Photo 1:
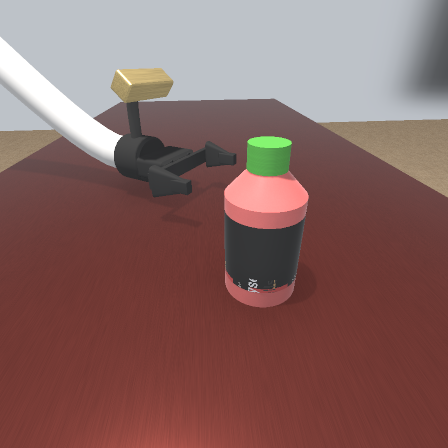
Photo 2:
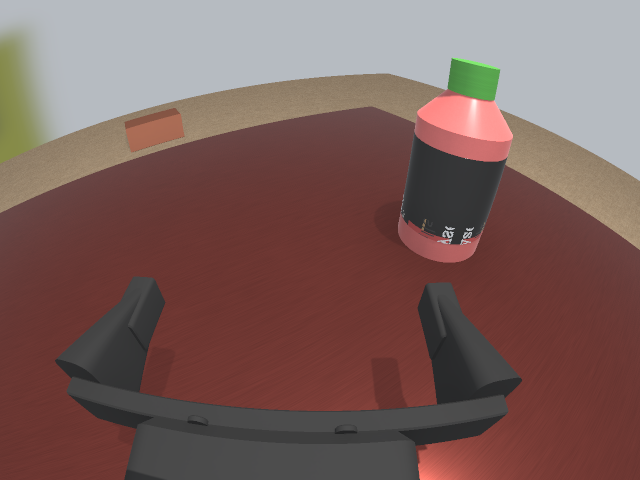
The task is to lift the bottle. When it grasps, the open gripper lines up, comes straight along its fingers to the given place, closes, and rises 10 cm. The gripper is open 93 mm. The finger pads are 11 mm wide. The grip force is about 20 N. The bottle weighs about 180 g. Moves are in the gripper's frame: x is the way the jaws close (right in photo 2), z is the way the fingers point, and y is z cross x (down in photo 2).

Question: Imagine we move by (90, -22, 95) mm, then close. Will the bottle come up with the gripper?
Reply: Yes
